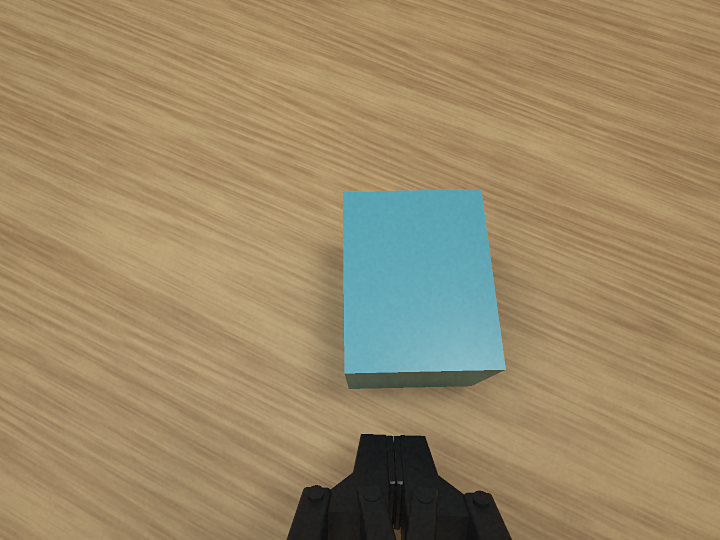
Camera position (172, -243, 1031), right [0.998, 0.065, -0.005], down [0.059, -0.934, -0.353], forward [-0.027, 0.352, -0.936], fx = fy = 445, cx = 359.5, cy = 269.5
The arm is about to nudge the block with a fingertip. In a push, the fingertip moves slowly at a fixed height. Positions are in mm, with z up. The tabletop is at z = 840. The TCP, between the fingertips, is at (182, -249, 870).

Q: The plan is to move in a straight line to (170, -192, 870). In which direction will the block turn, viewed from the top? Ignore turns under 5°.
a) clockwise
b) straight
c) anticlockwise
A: a
